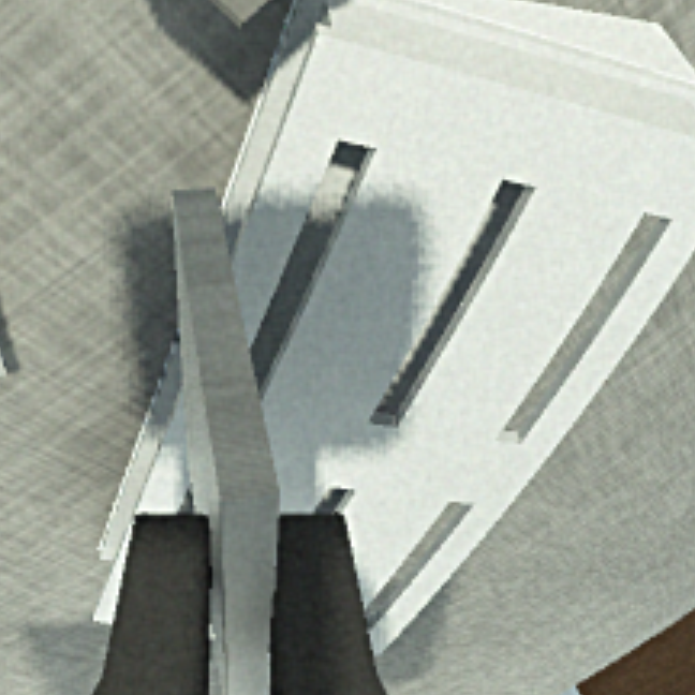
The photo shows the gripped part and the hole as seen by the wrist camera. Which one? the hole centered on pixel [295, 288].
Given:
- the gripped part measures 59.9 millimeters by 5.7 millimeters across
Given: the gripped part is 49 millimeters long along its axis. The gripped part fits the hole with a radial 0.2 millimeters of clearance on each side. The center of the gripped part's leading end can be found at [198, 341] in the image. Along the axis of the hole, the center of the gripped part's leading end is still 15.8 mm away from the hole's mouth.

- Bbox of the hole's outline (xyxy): [228, 139, 376, 404]
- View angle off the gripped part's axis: 47.2°
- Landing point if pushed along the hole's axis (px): [201, 274]
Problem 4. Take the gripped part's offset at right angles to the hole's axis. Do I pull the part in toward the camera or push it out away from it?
Push it out away from the camera, 3.5 mm.
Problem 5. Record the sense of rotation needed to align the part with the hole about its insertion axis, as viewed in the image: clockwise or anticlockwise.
clockwise
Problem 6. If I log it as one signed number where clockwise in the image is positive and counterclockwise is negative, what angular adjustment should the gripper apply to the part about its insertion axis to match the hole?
16.3°
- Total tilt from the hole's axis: 8.5°
